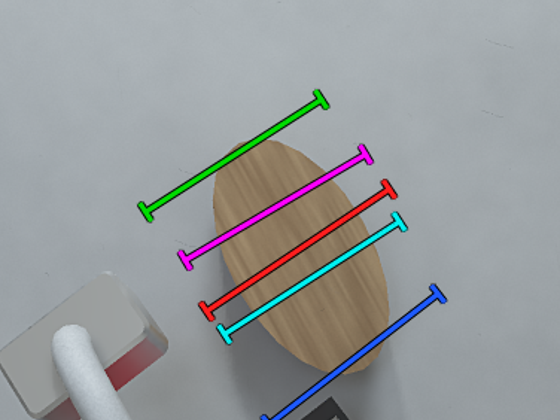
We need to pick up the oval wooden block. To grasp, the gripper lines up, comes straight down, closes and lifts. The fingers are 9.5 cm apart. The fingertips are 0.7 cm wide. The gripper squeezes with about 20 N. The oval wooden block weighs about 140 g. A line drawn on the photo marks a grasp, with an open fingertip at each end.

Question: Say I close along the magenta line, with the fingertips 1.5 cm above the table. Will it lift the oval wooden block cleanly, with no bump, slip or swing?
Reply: Yes.
